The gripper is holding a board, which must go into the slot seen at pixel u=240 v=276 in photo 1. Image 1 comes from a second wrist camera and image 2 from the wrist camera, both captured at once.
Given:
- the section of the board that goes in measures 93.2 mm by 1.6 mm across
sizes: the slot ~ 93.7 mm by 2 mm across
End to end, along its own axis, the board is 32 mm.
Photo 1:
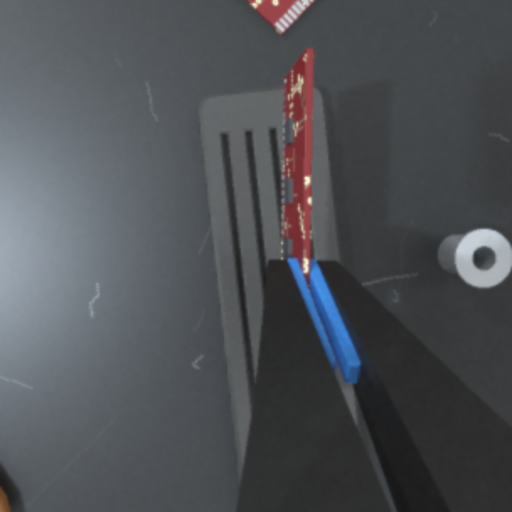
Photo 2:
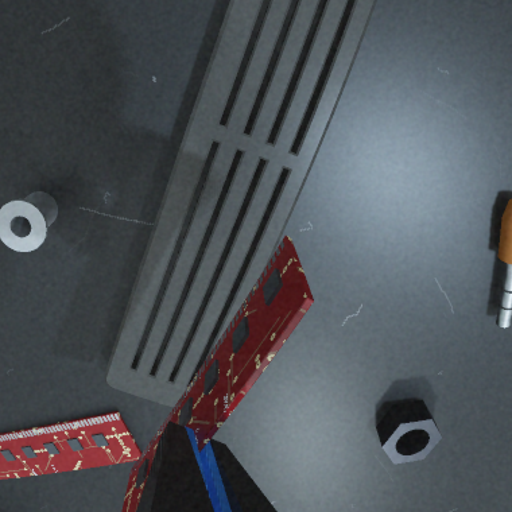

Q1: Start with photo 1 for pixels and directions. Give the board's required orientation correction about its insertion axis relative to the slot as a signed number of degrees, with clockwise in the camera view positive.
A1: -7°
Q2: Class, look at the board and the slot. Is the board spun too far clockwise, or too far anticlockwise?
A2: clockwise
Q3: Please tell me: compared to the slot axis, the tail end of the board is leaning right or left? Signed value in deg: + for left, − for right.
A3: 0
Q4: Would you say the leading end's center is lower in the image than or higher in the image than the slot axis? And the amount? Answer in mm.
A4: higher, 8.5 mm
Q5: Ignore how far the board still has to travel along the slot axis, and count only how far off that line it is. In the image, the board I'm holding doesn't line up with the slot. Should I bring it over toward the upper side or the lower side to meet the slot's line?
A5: lower
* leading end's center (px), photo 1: [283, 260]
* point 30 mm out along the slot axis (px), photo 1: [250, 287]
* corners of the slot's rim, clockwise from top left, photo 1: [222, 139], [228, 139], [258, 411], [252, 412]
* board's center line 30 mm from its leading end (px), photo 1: [305, 270]
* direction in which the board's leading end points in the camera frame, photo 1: [-0.02, -0.02, 1.00]
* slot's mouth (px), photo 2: [234, 291]
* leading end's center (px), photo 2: [198, 375]
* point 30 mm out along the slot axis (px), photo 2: [235, 337]
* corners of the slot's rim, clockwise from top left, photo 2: [281, 173], [287, 175], [193, 385], [188, 384]
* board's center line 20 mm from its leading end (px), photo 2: [194, 423]
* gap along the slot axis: 43.4 mm
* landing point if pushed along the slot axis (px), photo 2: [204, 301]
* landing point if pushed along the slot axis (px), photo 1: [263, 250]
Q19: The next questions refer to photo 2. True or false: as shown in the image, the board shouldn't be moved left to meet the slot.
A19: True
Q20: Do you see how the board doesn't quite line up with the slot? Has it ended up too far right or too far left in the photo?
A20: It's ended up too far left.
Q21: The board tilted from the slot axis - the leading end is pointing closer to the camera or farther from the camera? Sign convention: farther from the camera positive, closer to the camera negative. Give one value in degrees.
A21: 0
